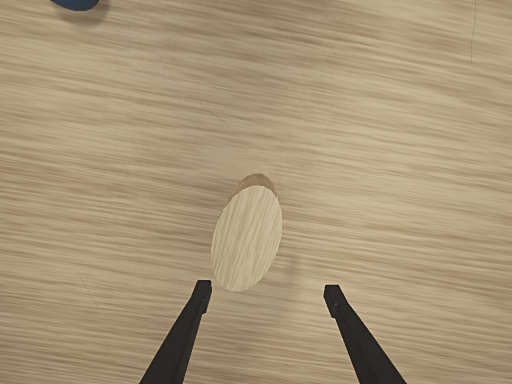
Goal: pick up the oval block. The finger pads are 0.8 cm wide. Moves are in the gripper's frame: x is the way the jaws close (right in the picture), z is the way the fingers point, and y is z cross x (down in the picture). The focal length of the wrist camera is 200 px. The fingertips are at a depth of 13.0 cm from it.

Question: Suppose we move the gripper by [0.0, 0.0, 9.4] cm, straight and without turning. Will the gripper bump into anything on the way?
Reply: Yes.
